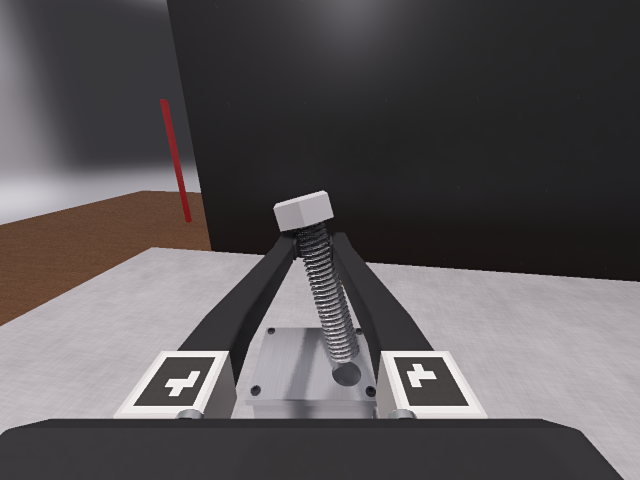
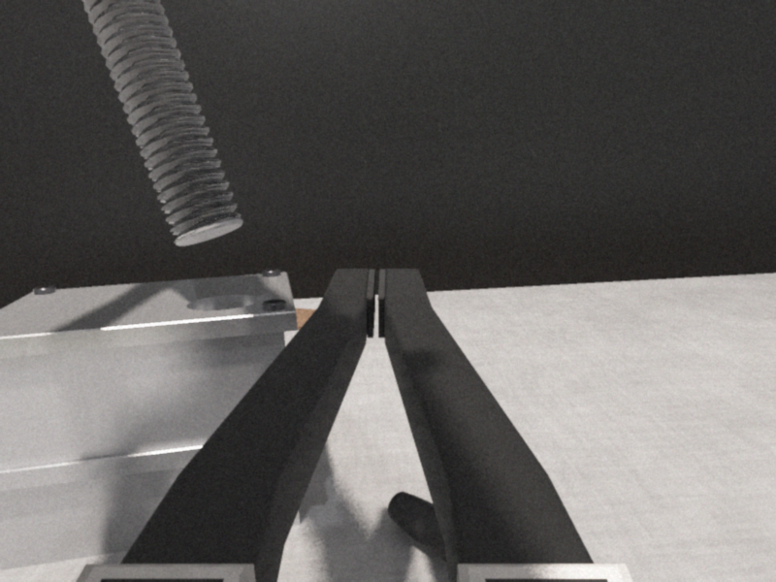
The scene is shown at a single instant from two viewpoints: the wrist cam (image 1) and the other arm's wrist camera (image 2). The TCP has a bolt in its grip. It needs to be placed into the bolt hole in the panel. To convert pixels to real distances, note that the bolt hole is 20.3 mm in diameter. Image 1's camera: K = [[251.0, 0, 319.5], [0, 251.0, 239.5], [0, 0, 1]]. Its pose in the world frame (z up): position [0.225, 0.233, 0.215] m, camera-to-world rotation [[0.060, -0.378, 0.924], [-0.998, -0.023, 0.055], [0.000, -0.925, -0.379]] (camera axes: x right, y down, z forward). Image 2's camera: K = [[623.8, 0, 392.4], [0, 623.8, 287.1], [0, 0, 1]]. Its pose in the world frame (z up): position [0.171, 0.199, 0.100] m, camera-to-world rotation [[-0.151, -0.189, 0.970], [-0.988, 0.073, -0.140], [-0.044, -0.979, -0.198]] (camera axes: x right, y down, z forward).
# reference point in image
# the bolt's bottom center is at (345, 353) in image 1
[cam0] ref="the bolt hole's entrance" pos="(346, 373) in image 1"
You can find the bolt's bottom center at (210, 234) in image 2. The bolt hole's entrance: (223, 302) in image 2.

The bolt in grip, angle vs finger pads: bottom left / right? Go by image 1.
Right
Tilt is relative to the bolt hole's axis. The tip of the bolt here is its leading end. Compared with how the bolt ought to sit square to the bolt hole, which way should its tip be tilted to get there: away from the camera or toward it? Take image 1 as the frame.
Away from the camera
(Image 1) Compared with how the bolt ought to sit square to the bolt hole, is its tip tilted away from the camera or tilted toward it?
Toward it
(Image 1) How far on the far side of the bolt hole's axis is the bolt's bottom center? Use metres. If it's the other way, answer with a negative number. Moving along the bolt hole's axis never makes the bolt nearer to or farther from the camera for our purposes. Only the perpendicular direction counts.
-0.0017
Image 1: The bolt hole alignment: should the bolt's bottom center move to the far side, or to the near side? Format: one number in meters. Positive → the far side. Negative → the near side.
0.0017
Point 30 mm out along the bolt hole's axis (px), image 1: (348, 339)
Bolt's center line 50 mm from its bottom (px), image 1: (325, 283)
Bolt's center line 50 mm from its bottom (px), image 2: (145, 63)
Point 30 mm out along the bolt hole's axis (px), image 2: (212, 197)
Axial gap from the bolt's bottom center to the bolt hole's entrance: 0.0197 m
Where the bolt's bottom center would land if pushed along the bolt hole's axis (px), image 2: (217, 303)
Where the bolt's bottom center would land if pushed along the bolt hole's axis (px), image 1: (344, 375)
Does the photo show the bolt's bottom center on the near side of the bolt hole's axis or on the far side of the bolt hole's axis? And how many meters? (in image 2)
Near side, 0.0014 m
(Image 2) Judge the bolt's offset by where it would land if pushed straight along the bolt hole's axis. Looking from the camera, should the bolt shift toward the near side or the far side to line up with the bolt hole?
Far side
